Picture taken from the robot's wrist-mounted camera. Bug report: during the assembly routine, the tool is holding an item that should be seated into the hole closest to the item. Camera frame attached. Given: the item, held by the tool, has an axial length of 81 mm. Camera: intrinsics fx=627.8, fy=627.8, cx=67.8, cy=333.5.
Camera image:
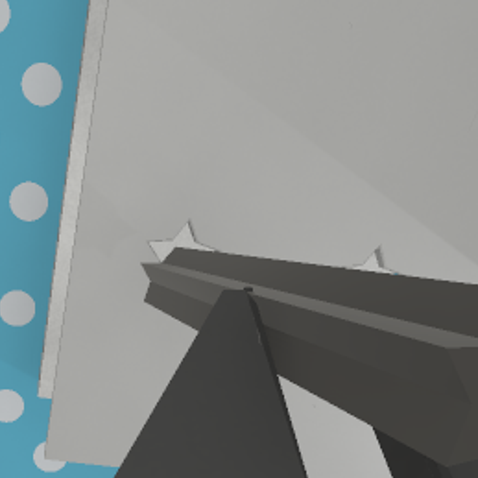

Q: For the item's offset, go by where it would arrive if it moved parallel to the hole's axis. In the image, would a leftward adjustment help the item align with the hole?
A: No
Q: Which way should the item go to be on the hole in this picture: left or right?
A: right
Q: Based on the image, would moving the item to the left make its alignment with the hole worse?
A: Yes
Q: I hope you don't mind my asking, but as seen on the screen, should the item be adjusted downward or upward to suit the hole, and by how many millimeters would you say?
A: Upward, 2.7 mm
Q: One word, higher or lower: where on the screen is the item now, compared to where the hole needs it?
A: lower
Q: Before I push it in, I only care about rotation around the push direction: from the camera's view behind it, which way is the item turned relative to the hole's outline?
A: Clockwise
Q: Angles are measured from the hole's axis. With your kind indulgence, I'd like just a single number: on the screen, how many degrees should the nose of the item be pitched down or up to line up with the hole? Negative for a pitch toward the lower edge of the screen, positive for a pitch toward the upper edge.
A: +6.0°
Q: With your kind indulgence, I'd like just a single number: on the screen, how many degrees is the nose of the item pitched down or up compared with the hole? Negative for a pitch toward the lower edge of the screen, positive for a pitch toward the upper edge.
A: -6.0°
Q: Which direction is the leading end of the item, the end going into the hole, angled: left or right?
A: left
